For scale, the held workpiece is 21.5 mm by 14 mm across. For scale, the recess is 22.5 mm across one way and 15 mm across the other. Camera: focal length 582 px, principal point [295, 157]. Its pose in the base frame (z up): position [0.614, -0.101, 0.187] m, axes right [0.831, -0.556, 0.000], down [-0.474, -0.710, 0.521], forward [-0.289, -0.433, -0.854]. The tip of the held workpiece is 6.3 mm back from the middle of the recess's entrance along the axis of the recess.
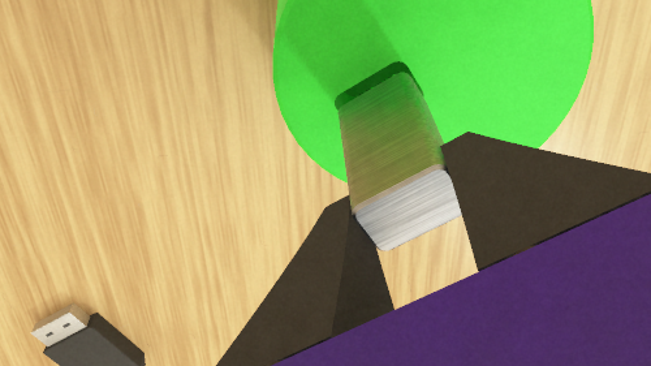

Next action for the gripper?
It's lined up and straight, so push it straight in.

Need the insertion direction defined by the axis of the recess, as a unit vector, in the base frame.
[0.00, 0.00, -1.00]

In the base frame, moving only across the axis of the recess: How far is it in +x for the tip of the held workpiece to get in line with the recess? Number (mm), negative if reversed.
0

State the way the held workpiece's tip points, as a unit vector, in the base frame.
[0.00, 0.00, -1.00]

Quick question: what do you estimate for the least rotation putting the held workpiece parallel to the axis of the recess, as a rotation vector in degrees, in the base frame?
[0, 0, 0]

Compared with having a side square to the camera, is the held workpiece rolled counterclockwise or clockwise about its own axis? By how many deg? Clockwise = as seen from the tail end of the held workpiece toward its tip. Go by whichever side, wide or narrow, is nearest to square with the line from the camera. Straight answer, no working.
15° counterclockwise
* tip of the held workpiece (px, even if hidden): [382, 108]
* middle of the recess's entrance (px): [379, 99]
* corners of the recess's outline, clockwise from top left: [330, 99], [402, 57], [428, 99], [357, 139]
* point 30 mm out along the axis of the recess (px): [394, 156]
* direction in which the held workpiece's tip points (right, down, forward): [0.00, -0.52, 0.85]
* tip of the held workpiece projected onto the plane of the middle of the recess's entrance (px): [379, 98]
